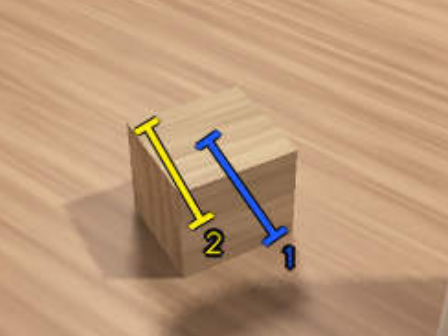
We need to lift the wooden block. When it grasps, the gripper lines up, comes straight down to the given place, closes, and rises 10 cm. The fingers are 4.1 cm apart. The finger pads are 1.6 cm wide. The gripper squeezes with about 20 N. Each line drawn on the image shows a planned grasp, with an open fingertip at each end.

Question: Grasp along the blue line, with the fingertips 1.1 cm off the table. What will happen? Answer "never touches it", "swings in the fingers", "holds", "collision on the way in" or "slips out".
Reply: holds
